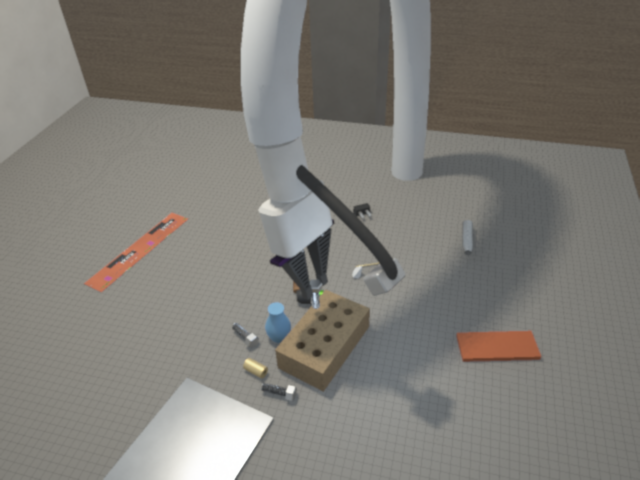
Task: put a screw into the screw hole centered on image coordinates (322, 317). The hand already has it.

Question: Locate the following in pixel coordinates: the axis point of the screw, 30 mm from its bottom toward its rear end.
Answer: (315, 288)

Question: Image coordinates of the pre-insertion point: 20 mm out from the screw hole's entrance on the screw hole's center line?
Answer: (322, 305)

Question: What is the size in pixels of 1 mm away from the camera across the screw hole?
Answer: 0.6

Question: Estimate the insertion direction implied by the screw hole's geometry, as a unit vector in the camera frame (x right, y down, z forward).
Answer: [0.03, 0.76, 0.65]

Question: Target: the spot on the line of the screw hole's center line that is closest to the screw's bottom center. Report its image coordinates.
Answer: (322, 310)

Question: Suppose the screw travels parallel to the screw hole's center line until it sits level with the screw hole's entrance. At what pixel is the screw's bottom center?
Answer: (316, 312)

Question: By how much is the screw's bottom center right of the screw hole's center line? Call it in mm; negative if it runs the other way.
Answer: -7.4

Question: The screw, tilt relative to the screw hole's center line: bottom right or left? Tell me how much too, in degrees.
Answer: 0°

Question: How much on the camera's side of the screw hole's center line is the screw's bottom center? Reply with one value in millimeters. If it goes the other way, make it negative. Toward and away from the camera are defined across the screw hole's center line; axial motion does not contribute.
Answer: -8.0
